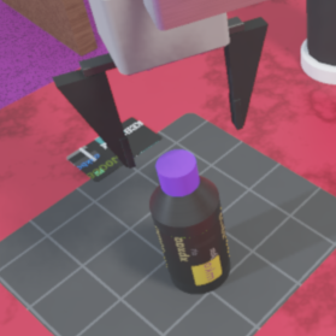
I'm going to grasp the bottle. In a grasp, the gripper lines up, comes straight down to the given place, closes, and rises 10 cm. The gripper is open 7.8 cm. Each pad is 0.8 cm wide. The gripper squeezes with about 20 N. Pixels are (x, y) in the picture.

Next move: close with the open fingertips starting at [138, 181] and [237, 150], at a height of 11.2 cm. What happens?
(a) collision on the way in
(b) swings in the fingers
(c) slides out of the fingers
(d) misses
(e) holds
c
